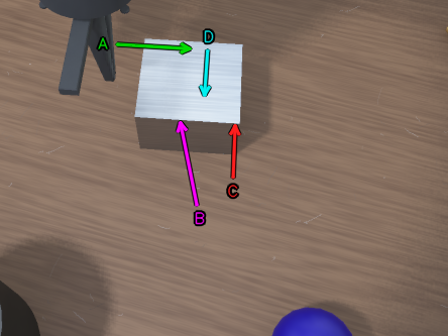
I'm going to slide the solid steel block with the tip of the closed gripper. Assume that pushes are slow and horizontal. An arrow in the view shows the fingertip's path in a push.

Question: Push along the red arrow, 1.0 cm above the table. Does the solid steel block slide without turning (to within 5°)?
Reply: No.

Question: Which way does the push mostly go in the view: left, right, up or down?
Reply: up

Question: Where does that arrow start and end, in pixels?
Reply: From [233, 177] to [235, 125]
